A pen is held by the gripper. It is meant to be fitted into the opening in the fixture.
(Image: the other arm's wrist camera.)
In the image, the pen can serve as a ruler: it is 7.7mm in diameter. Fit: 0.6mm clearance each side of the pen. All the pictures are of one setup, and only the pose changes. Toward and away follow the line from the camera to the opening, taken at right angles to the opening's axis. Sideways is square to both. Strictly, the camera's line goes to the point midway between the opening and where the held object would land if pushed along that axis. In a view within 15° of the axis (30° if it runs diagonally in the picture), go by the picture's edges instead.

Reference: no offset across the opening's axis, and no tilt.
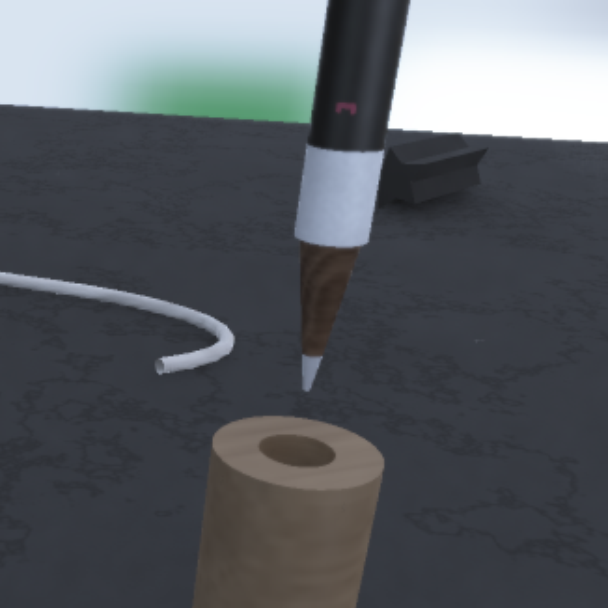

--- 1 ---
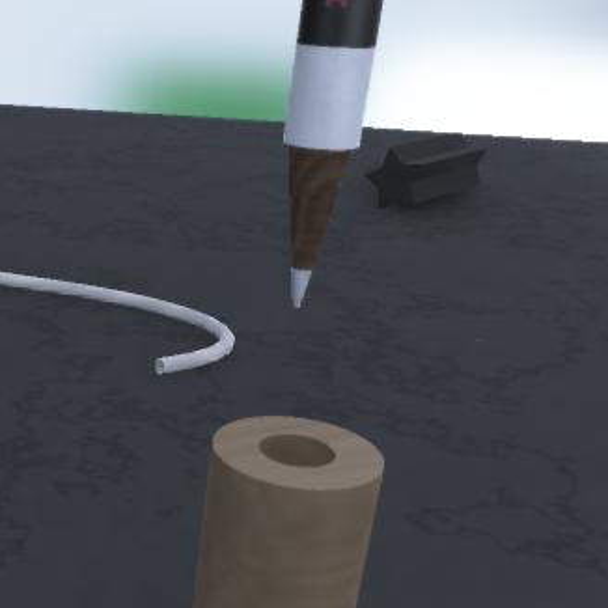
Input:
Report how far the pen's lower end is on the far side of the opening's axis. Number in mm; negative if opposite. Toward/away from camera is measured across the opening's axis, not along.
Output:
0.3

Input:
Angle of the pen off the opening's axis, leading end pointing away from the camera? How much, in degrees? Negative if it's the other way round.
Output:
0

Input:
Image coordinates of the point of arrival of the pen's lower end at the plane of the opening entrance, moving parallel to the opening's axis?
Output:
(275, 446)

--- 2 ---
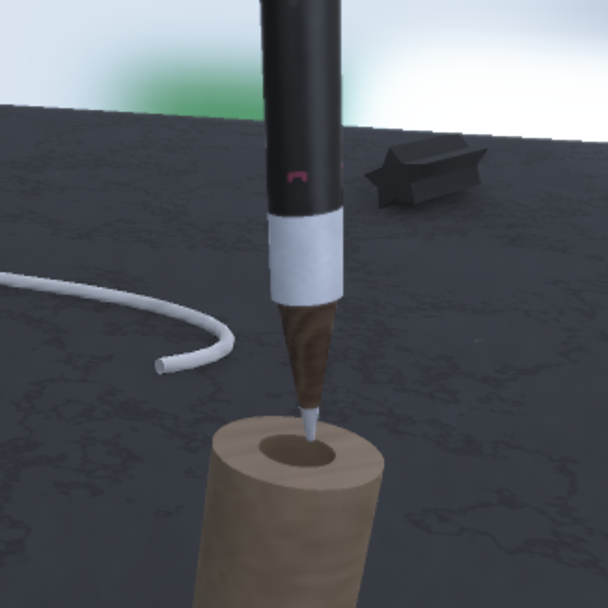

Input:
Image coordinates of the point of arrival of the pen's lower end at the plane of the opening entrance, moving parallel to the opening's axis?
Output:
(308, 451)

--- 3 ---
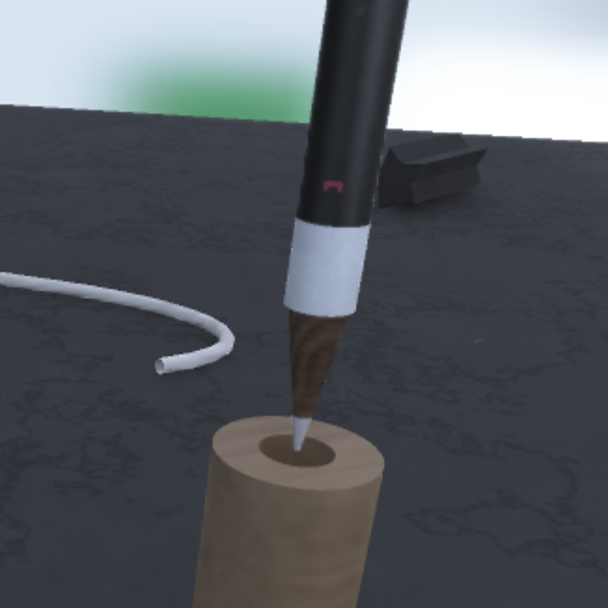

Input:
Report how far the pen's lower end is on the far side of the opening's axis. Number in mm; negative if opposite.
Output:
0.0

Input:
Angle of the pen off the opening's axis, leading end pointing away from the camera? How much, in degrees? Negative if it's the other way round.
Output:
0

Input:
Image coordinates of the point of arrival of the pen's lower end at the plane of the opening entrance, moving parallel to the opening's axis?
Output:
(296, 450)

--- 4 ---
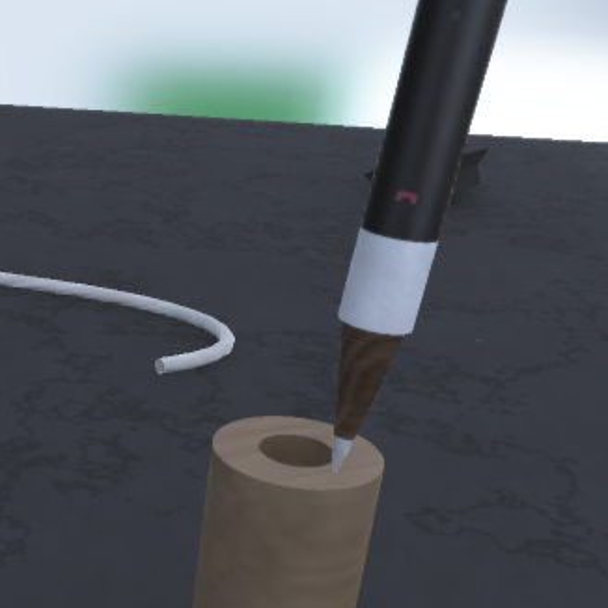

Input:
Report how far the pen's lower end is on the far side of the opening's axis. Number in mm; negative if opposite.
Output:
-4.3

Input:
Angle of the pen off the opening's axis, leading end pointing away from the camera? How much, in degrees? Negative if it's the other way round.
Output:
-2

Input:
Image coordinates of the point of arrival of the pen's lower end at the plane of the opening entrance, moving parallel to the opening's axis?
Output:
(334, 472)

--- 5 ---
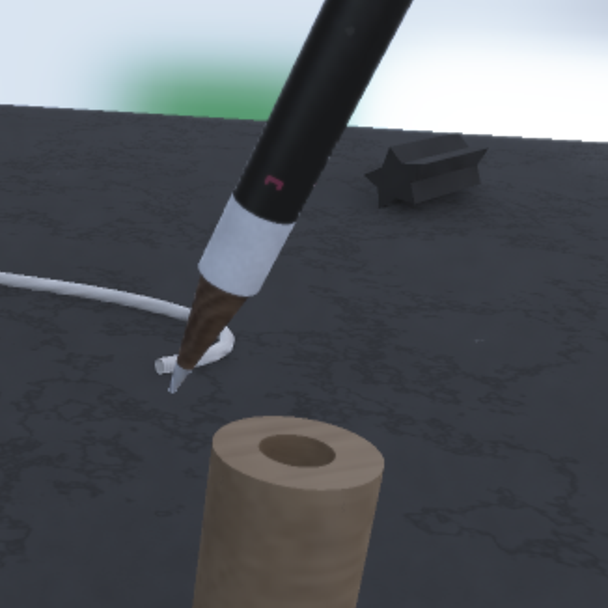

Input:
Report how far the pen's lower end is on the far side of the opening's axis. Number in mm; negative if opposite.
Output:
8.9

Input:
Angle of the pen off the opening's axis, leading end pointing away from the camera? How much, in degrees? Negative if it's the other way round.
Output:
11

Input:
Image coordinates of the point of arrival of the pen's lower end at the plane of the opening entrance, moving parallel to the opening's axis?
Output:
(170, 405)

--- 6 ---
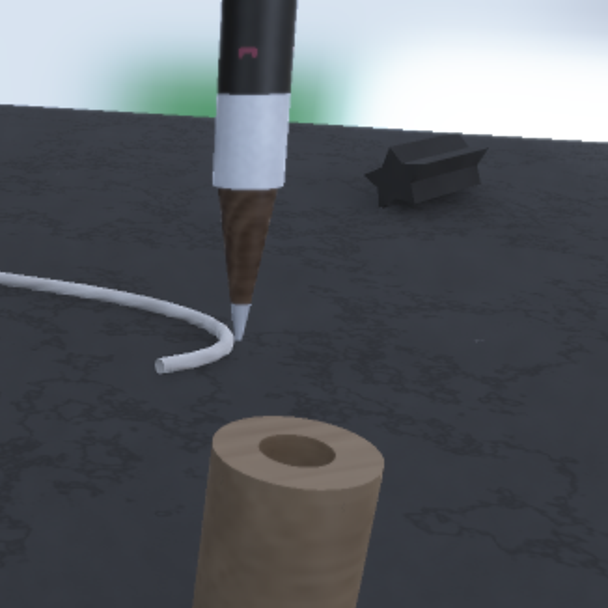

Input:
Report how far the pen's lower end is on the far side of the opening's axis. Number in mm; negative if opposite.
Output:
2.1

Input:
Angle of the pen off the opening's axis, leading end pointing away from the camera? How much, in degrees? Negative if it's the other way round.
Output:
-3

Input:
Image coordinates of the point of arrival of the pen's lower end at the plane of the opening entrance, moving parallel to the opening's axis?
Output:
(226, 433)

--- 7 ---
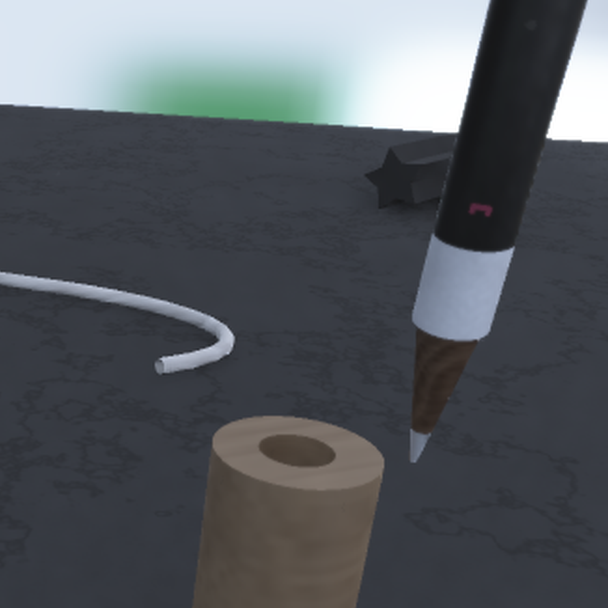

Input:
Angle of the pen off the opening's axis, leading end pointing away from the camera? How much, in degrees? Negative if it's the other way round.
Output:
9

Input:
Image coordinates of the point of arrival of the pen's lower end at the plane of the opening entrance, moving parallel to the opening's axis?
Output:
(411, 468)
